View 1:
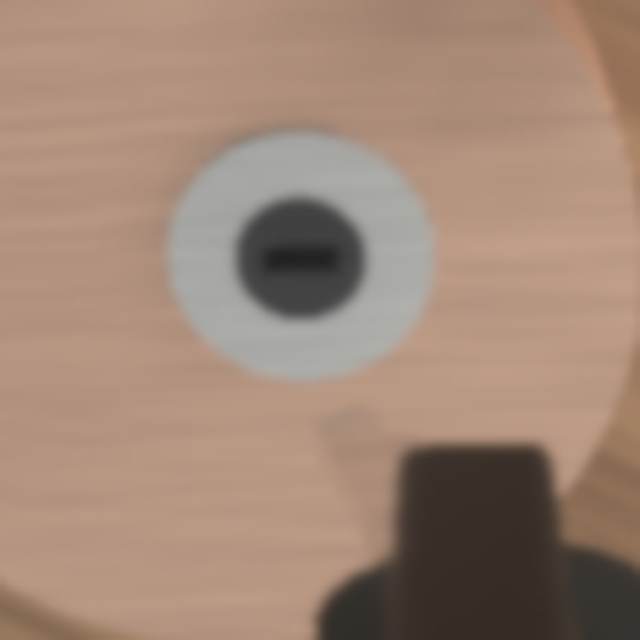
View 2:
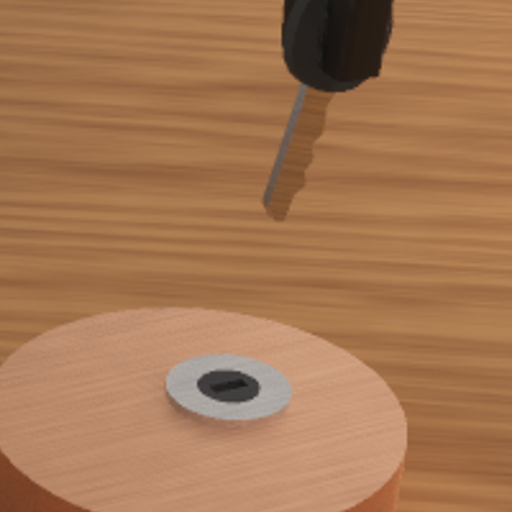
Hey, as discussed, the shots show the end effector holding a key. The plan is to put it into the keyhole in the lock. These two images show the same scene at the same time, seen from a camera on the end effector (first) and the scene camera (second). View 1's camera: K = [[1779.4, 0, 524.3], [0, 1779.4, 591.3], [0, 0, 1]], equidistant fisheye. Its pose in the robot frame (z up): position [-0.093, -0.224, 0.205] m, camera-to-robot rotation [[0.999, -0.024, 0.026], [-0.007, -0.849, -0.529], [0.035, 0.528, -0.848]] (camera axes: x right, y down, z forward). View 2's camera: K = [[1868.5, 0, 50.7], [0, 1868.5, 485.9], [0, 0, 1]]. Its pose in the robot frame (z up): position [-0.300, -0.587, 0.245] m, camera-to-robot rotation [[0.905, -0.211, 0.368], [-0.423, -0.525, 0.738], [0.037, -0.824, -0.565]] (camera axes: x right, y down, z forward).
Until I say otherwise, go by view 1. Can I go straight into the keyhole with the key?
No. Swing the key's rear end 15° left and 7° to the far side, pivoting on its tip. Shift the key 7.2 mm left and 1.9 mm to the far side. Then guide it straight in.
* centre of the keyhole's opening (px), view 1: [300, 259]
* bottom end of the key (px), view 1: [352, 421]
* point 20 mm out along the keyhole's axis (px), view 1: [283, 337]
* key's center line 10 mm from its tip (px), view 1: [382, 467]
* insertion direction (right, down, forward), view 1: [-0.03, -0.53, 0.85]
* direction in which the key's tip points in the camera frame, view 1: [-0.32, -0.44, 0.84]
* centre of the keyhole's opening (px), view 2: [228, 386]
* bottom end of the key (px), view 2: [275, 219]
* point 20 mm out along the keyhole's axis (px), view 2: [237, 305]
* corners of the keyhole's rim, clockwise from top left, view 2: [208, 386], [241, 379], [248, 385], [215, 393]
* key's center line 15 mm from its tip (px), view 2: [298, 150]
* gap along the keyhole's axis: 38.9 mm
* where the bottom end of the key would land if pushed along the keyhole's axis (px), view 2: [257, 378]
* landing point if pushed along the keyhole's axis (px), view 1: [372, 253]
